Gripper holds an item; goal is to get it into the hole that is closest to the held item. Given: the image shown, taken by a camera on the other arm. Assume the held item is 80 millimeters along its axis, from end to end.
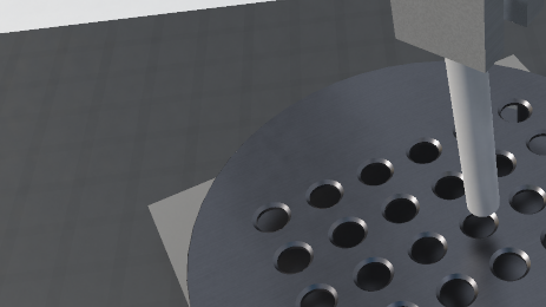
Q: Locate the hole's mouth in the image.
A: [478, 222]

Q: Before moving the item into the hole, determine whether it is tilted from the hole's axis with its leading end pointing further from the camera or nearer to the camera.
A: Further

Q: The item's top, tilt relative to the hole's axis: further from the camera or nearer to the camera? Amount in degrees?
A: Nearer, 4 degrees

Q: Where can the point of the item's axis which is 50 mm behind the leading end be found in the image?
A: [469, 87]

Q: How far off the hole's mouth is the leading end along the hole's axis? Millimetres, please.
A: 10 mm

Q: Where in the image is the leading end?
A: [483, 205]

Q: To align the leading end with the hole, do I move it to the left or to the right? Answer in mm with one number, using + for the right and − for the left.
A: -2

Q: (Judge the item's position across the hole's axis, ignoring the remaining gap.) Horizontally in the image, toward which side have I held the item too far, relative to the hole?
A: The right.

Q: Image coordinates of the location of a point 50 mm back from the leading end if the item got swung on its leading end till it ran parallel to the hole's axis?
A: [479, 76]

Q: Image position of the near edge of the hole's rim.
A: [479, 236]

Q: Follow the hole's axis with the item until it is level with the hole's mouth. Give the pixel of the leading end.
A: [484, 225]

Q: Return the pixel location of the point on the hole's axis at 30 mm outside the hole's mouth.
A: [476, 156]

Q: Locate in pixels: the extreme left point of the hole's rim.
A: [462, 223]

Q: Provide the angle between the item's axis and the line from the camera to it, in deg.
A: 35 degrees

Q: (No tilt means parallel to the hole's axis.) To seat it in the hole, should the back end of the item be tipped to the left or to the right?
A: right

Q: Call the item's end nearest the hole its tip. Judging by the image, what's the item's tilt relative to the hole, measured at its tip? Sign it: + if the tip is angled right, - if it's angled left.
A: 3°
